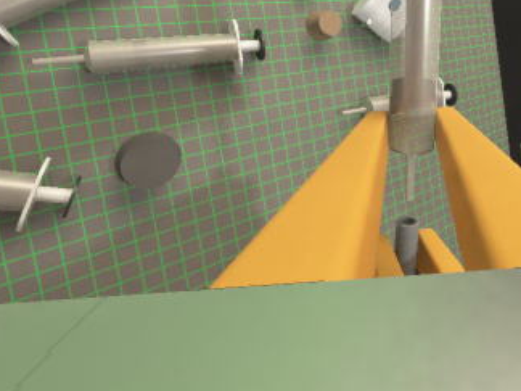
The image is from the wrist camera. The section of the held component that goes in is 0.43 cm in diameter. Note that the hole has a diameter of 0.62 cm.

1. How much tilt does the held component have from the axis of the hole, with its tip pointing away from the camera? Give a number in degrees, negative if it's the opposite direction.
6

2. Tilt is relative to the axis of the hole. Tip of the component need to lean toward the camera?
Yes

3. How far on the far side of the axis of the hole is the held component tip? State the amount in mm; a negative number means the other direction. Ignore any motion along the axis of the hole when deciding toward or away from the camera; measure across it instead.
1.8
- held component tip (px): (409, 199)
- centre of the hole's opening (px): (407, 220)
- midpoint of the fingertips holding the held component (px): (411, 125)
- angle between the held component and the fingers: 87°
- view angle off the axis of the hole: 64°
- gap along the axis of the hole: 8.2 mm
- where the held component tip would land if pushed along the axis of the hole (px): (407, 218)
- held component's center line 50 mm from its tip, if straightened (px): (418, 74)
